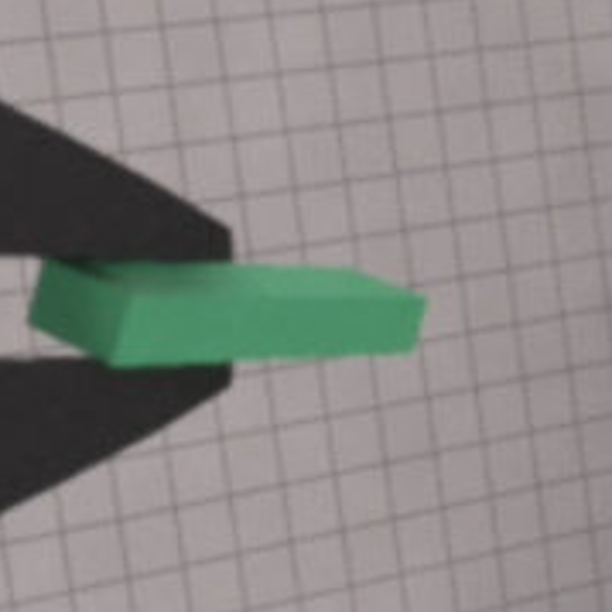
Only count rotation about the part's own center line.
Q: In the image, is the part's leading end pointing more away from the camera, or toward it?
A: Away

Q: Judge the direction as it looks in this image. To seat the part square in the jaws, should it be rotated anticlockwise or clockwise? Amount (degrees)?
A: 19 deg anticlockwise

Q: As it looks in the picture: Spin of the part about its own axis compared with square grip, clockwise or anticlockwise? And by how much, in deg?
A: 19 deg clockwise

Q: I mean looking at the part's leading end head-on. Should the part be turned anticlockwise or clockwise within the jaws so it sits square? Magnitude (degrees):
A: 19 deg clockwise
